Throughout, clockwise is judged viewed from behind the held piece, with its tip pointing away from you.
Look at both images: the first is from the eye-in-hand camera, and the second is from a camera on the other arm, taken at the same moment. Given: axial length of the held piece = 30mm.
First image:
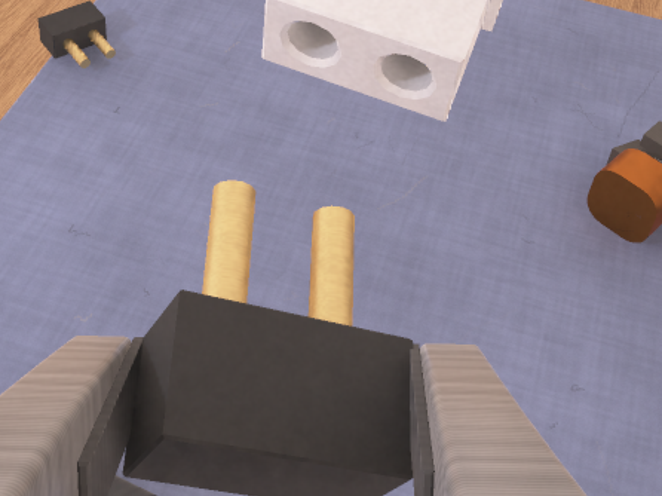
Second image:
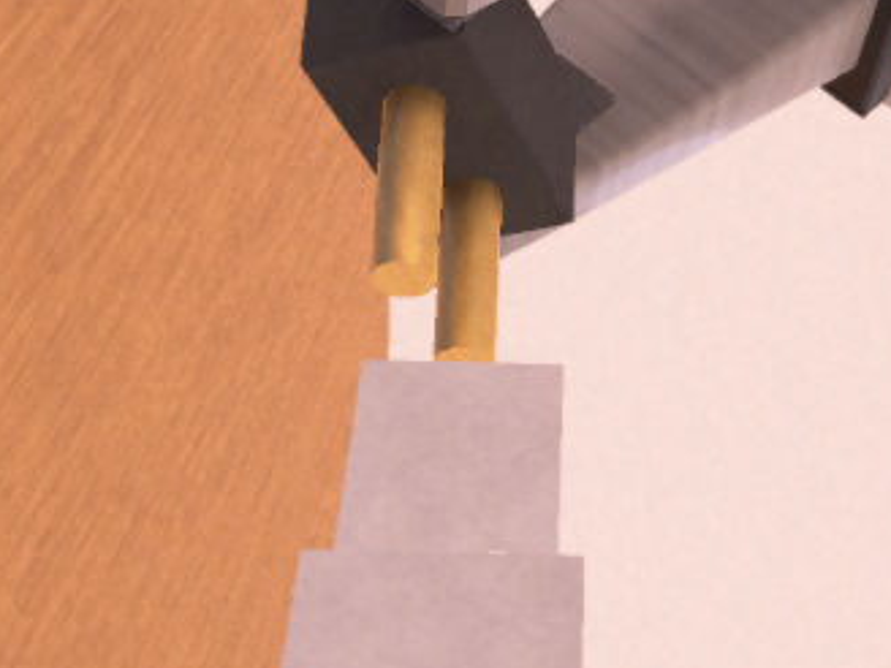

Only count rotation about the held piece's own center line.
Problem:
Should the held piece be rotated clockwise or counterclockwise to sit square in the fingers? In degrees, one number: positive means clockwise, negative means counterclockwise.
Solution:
-25
